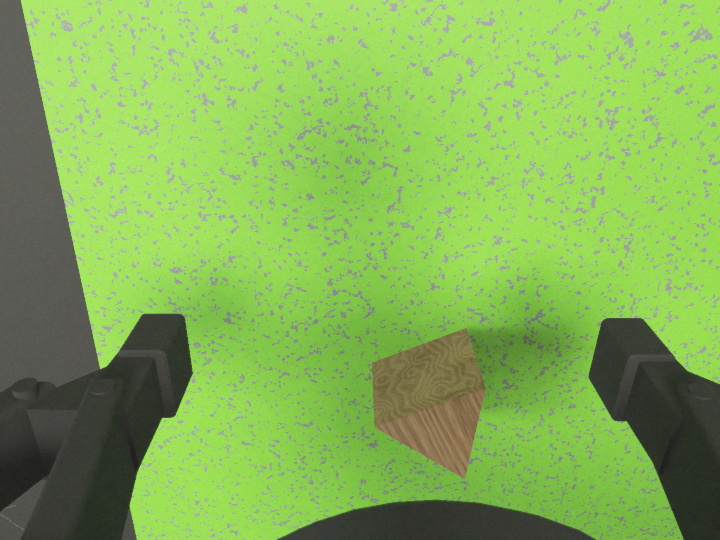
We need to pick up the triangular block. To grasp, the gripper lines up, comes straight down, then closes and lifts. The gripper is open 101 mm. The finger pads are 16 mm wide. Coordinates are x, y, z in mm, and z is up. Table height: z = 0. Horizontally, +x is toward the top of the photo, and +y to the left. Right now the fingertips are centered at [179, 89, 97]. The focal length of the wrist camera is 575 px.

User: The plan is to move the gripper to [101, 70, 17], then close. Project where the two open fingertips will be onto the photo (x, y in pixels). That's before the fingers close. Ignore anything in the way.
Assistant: [303, 390] and [534, 392]

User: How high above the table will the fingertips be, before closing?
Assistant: 17 mm

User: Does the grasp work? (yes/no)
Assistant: yes

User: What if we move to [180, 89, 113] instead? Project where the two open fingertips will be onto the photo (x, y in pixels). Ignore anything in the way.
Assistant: [171, 384] and [619, 387]

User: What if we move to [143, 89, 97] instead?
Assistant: [207, 454] and [569, 456]
